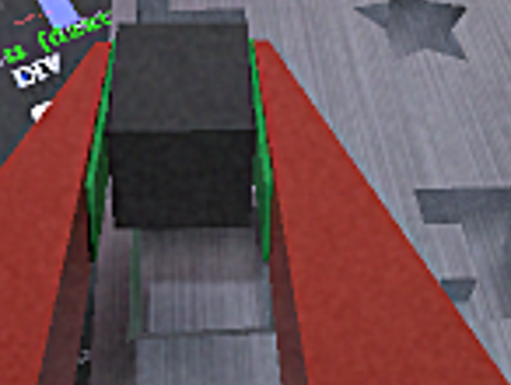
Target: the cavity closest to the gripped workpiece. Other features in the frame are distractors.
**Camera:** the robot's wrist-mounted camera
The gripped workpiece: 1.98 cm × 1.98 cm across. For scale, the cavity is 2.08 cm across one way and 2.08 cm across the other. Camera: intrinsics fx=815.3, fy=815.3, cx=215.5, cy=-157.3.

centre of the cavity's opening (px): (203, 259)
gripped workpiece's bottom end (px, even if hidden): (183, 171)
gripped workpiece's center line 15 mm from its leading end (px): (182, 105)
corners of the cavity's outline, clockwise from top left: (142, 204), (257, 200), (271, 320), (141, 326)
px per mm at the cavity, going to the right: 5.9
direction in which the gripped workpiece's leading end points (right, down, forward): [-0.01, 0.85, 0.53]
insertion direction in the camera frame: [-0.05, 0.82, 0.56]
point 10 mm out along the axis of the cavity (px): (205, 226)
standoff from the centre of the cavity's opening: 22.6 mm
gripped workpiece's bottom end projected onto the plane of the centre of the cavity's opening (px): (179, 249)
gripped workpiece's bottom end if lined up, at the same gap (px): (209, 180)
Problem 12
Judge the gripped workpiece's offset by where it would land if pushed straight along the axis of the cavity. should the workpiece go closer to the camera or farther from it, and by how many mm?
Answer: closer to the camera, 1.4 mm
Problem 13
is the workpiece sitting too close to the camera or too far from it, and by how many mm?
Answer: too far from the camera, 1.4 mm
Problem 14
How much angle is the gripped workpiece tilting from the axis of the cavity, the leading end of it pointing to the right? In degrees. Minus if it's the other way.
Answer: 2
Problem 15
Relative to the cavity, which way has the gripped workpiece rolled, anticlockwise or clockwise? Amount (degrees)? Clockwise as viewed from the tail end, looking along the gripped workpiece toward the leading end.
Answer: clockwise, 2 deg
